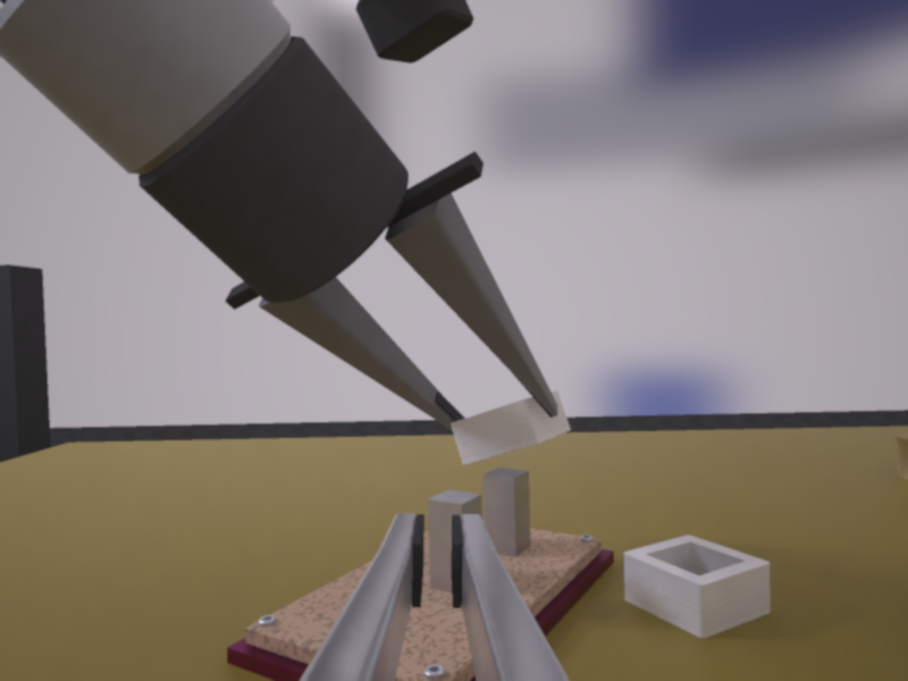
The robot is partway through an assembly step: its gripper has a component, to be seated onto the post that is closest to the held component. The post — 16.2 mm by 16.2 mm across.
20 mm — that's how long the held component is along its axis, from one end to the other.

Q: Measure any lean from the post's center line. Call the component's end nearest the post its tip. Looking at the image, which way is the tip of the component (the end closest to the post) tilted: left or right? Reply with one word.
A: right
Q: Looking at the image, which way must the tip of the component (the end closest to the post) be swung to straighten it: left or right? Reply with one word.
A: left
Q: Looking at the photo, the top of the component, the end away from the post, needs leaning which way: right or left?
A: right
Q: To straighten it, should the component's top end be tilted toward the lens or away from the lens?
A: Toward the lens, 9 degrees.
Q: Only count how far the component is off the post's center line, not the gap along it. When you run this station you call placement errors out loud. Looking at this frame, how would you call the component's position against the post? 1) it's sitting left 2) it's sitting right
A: 2
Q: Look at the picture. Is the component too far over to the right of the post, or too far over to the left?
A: right
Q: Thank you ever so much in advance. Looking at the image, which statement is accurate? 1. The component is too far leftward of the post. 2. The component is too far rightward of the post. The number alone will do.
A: 2
